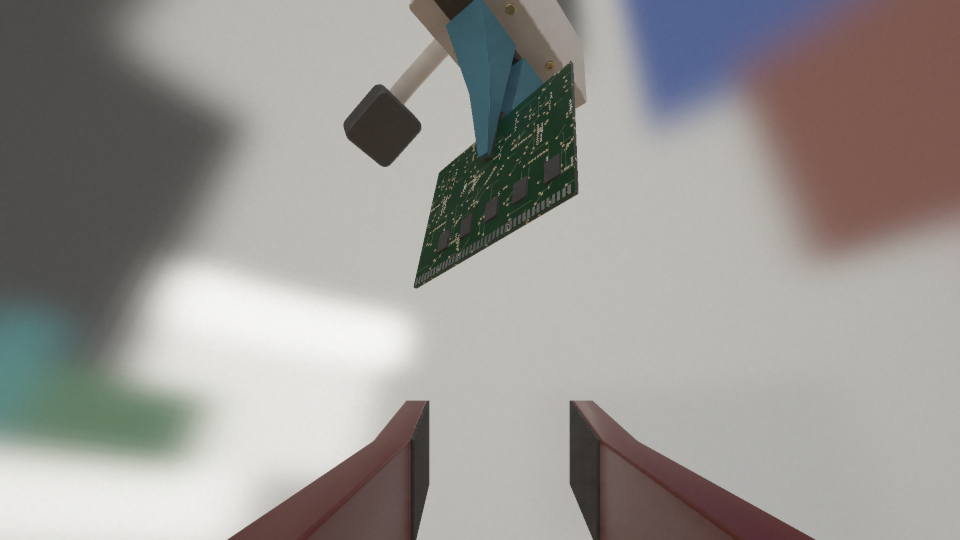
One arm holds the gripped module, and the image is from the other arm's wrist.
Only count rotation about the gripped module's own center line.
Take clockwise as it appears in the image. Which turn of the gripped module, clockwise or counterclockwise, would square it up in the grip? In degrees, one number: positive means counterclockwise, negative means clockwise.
-8
